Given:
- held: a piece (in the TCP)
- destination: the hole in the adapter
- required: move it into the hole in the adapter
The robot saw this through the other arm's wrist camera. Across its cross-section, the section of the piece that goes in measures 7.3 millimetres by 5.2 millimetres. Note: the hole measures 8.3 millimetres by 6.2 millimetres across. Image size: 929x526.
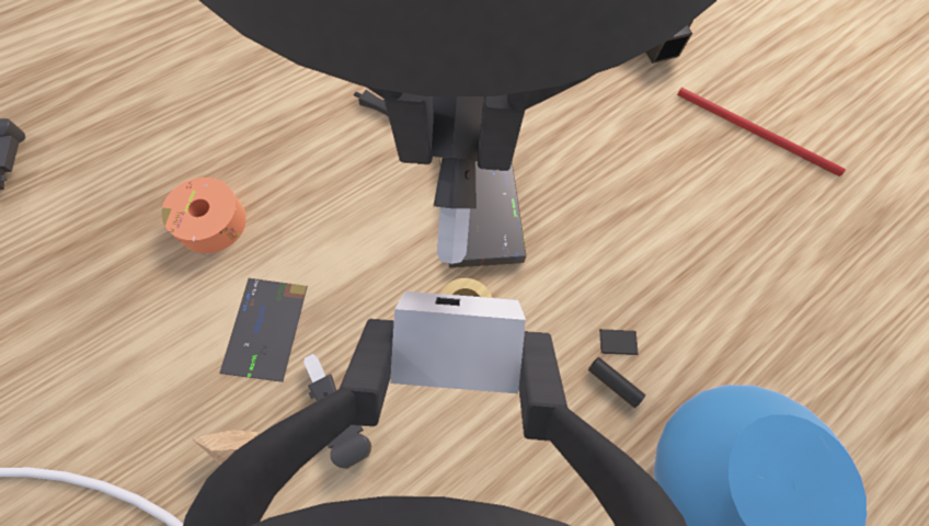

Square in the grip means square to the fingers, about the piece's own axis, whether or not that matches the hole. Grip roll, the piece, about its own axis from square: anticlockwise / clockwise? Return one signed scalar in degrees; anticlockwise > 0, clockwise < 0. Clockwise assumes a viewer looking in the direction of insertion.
-30
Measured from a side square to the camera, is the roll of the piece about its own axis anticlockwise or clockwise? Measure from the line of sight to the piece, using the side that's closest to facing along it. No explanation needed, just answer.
clockwise
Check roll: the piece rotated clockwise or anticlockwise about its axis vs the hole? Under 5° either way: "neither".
clockwise
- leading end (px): (450, 261)
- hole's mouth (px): (447, 301)
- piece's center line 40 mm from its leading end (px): (462, 115)
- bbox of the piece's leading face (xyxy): [440, 260, 461, 263]
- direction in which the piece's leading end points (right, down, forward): [-0.08, 0.98, 0.16]
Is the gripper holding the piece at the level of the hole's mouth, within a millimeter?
no
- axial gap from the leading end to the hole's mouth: 10.9 mm
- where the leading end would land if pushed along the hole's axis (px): (448, 299)
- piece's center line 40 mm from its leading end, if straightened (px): (462, 115)
